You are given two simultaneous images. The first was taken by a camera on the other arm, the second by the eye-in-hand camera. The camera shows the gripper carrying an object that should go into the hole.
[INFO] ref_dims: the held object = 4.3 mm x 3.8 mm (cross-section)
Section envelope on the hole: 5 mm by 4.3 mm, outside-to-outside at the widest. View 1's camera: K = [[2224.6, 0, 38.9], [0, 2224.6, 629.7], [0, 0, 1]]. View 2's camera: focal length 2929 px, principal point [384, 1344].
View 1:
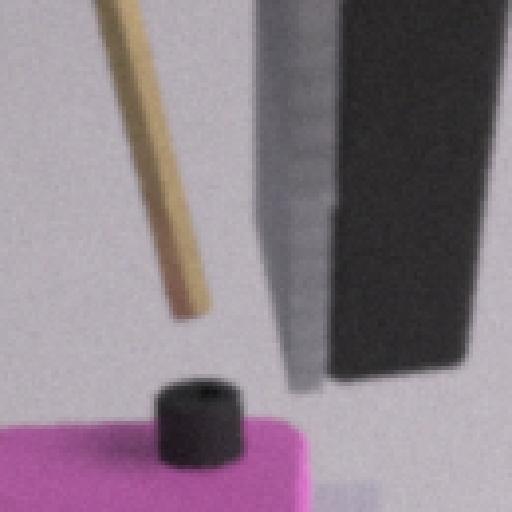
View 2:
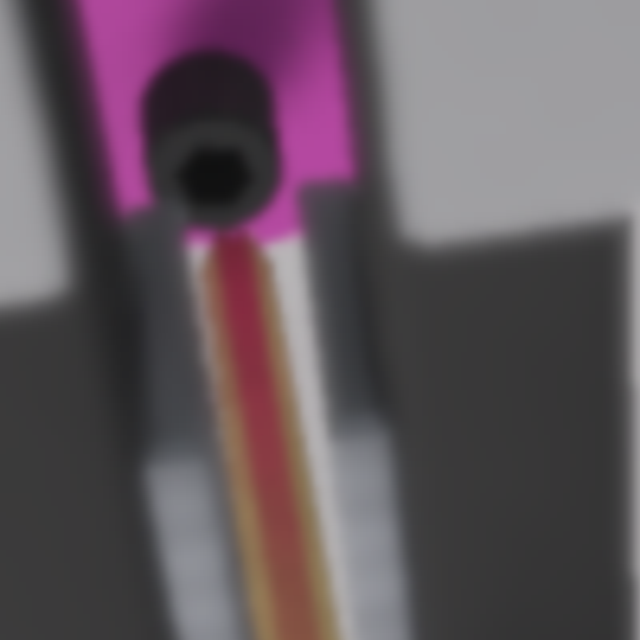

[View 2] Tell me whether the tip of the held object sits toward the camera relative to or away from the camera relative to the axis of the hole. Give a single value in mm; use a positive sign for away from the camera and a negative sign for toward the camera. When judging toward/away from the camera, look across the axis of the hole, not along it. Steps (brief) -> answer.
View 2: tip at [235, 261], hole at [214, 177]
View 1: tip at [192, 313], hole at [197, 392]
Let g be the gap along the axis, d the offset away from view 2's camera, and s the offset to the right in view 2
s ≈ 0.6 mm
In view 2 it looks 4.6 mm out along the axis: 0.6 g + 0.8 d = 4.6
In view 1 it looks 7.3 mm out along the axis: 0.93 g + 0.03 d + 0.36 s = 7.3
Solving: g = 7.6 mm, d = 0.0 mm
So: 0.0
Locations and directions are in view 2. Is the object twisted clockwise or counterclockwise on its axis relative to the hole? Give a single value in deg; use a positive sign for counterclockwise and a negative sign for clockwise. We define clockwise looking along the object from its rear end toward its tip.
12
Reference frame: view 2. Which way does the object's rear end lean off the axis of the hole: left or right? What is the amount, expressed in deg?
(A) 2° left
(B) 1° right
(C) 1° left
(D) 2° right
D
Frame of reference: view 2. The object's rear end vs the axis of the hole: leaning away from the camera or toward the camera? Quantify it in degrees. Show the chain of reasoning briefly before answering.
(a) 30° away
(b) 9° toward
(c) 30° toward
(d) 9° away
If it were straight, the object would be seen about 38° from end-on
It's seen about 29° from end-on
Its rear end leans 38 - 29 = 9° toward the camera, so its tip points away from the camera
So: b
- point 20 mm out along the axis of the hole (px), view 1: [183, 184]
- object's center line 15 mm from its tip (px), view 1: [154, 158]
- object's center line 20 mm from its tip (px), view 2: [267, 451]
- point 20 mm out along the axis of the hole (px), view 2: [240, 407]
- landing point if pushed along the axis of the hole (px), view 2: [225, 177]
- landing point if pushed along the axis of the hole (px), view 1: [197, 390]
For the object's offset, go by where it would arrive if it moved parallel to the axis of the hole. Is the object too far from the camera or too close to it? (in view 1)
Too far from the camera, by 0.6 mm.
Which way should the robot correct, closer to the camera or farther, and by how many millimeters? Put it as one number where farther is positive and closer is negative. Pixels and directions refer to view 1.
-0.6 mm
